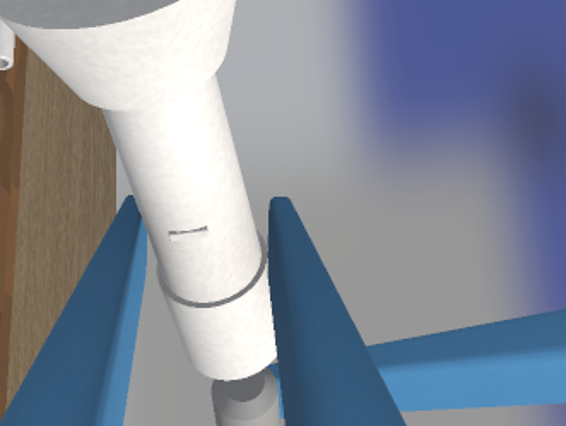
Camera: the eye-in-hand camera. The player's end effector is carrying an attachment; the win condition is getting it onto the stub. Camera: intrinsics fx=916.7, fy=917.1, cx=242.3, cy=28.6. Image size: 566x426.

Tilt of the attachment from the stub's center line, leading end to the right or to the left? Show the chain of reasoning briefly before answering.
Leading end at (234, 334)
50 mm back along its center line: (145, 49)
If it were straight, that would be at (200, 49)
The difference has a component of 54.8 px to the left
At about 9.62 px/mm, that's 54.8 / 9.62 = 5.7 mm
Its back end leans asin(5.7 / 50) = 7° that way, so its leading end points to the right
Answer: Right
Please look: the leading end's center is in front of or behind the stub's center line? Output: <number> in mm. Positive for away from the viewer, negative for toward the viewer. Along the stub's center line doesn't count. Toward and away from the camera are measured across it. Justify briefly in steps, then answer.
Leading end at (234, 334), stub at (243, 382)
Gap along the axis ≈ 9.8 mm
Pushed straight on, it lands at (239, 374)
Its miss has a component of 8.2 px away from the viewer
Scale that way ≈ 6.37 px/mm
Offset = 8.2 / 6.37 = 1.3 mm
Answer: 1.3
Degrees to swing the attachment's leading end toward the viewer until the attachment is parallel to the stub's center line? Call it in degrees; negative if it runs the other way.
-2
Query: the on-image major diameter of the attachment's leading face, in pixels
105
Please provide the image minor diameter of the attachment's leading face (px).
88
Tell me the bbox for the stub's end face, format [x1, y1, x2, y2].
[222, 363, 264, 401]
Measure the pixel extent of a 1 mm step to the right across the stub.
7.0
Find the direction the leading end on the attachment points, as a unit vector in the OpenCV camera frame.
[0.18, 0.79, 0.58]
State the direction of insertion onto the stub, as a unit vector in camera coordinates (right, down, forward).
[0.06, 0.79, 0.61]
